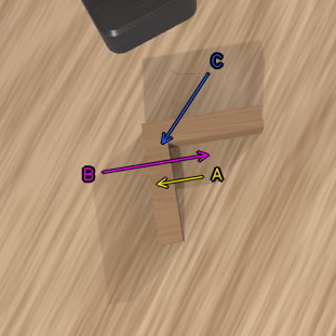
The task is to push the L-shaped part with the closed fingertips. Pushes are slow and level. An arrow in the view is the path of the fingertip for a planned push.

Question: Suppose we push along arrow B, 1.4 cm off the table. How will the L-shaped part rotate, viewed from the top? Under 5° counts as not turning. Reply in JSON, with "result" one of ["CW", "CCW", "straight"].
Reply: {"result": "straight"}
